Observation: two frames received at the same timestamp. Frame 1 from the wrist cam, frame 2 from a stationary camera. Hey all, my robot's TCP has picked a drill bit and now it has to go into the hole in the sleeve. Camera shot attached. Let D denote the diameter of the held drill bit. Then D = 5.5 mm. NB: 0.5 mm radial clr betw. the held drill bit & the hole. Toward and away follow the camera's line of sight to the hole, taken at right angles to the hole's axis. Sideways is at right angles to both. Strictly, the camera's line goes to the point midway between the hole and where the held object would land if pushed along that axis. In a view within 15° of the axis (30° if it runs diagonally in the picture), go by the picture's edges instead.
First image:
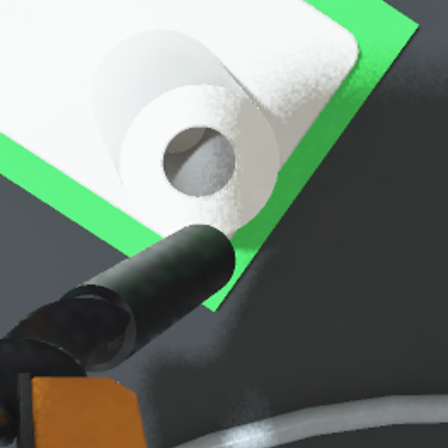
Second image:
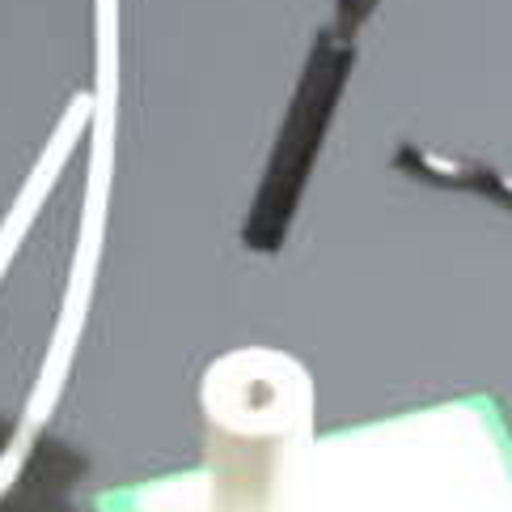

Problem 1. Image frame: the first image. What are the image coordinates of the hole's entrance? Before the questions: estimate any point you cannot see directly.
(199, 162)

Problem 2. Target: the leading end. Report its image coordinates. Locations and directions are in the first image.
(201, 258)

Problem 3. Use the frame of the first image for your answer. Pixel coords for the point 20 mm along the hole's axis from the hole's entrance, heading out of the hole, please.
(235, 220)

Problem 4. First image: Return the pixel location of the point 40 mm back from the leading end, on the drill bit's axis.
(55, 353)

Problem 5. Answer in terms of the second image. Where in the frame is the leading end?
(260, 243)

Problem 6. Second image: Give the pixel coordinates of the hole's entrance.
(256, 392)

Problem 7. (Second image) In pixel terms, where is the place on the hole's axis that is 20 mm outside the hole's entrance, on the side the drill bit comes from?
(255, 288)

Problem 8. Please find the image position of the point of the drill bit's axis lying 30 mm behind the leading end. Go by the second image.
(335, 47)

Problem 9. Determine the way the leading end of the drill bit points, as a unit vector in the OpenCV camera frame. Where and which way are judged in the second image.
[-0.31, 0.85, 0.42]

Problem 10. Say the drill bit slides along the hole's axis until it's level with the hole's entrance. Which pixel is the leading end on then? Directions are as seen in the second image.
(260, 371)

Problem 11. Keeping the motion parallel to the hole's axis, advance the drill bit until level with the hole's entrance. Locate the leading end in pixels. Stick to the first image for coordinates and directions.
(162, 182)

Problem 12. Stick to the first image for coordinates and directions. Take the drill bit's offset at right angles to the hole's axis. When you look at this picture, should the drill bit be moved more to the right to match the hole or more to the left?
right

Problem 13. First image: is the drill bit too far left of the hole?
yes

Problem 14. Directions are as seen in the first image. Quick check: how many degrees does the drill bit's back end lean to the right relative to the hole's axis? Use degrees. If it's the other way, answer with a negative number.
-14

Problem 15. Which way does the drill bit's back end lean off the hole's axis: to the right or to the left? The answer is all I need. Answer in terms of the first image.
Left

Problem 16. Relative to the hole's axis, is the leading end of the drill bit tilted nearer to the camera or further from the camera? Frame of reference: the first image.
Further

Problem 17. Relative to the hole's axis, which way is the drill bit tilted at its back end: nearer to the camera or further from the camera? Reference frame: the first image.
Nearer

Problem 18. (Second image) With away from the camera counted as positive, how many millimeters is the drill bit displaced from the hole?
3.7 mm

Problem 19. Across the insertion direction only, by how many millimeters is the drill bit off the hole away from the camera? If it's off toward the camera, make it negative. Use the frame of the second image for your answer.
+3.7 mm
